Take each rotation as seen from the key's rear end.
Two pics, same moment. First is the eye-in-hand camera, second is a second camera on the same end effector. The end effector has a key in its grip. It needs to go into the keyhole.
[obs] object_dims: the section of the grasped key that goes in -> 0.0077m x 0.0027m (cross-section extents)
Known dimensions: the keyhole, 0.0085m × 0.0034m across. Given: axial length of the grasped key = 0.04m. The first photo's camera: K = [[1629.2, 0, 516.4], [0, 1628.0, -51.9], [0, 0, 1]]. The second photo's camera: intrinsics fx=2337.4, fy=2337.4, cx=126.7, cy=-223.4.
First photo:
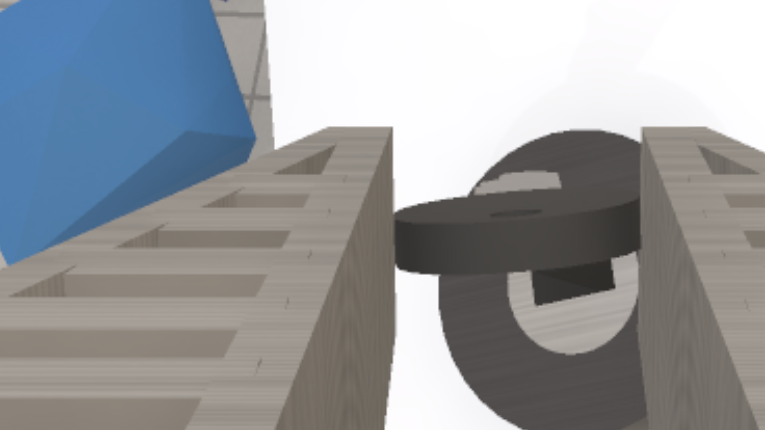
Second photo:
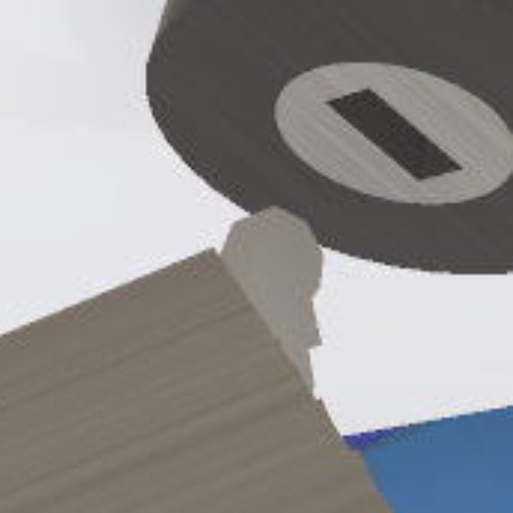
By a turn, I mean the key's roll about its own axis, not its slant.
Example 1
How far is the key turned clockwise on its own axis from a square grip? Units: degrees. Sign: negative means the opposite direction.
-4.8
